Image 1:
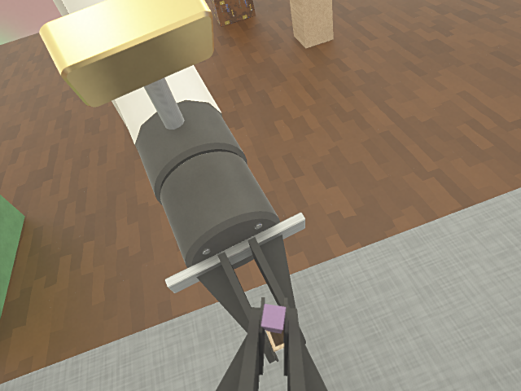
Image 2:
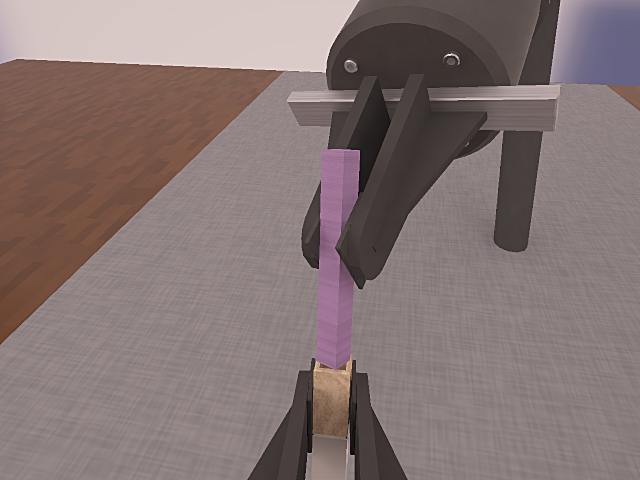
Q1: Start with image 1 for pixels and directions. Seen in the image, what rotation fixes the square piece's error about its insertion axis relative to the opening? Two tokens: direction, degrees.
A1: anticlockwise 31.5
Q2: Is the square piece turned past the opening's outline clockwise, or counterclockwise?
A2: clockwise
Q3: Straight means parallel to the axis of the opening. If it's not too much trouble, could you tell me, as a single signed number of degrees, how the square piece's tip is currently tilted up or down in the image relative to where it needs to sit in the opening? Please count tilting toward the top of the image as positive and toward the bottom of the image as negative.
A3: +2.0°
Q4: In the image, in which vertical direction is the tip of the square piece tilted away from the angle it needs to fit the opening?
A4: Up
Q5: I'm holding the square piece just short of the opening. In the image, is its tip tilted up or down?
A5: Up
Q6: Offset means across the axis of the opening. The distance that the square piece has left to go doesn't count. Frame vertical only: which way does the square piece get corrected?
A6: Toward the bottom
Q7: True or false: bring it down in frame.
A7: True
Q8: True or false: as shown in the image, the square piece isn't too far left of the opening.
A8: False
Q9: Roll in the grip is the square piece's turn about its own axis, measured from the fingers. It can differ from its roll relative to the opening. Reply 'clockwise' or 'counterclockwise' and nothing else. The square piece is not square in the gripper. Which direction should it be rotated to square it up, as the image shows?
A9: counterclockwise
